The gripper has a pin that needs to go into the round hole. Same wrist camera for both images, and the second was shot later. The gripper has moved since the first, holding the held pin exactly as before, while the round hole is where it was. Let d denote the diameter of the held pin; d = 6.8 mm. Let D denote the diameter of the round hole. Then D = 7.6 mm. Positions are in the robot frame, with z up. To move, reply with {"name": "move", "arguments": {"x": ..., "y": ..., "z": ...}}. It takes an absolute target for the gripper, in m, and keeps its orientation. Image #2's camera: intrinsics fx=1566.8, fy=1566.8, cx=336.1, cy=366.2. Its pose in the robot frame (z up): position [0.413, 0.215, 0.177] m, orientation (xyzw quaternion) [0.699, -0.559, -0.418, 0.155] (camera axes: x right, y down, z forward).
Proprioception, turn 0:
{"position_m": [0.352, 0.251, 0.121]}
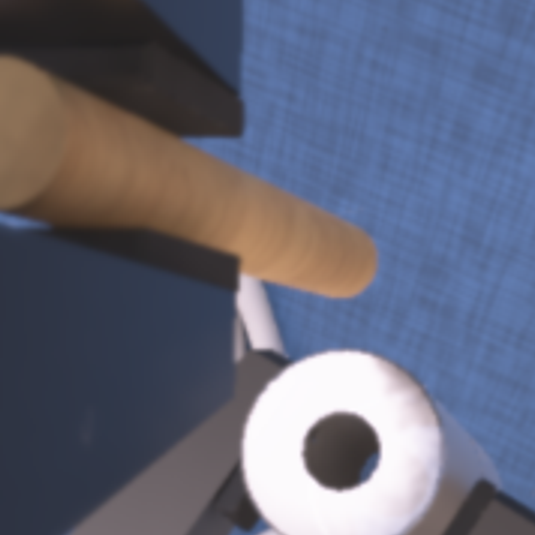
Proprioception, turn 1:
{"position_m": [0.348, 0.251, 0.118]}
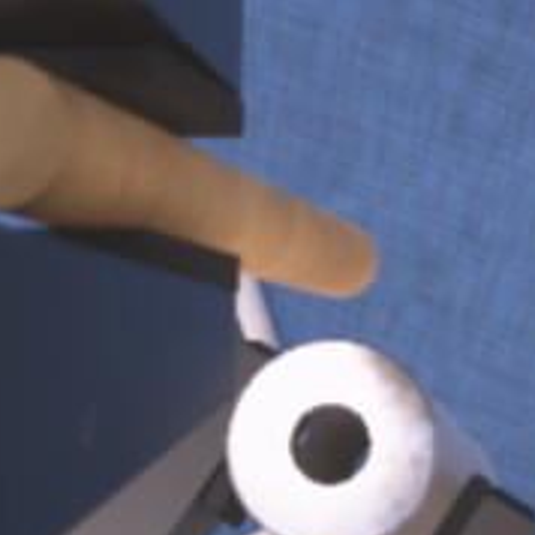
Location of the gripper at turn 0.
[0.352, 0.251, 0.121]
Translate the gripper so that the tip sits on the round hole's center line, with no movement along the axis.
{"name": "move", "arguments": {"x": 0.339, "y": 0.246, "z": 0.131}}
